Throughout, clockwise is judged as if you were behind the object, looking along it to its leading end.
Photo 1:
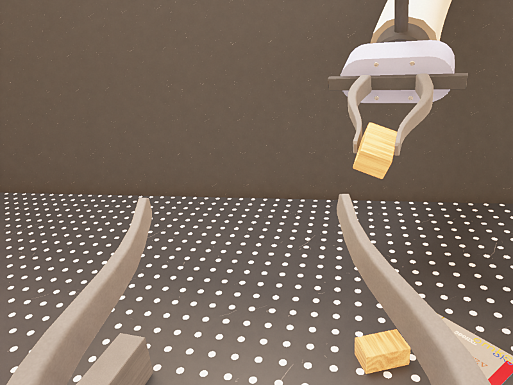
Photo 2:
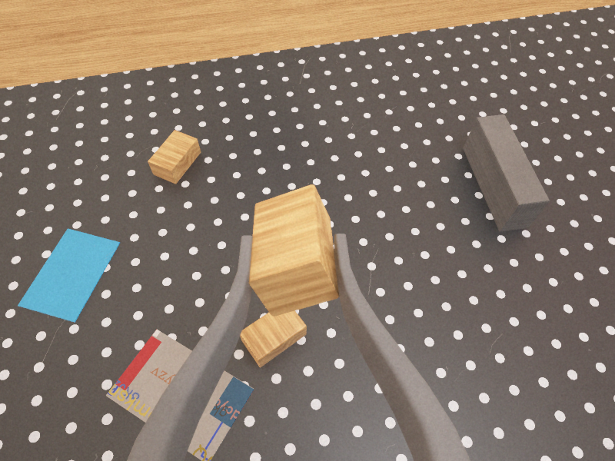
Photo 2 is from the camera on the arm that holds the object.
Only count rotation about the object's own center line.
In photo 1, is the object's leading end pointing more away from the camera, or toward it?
toward

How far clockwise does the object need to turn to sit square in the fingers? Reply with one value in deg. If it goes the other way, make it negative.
+22

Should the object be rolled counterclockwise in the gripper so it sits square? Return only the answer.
no
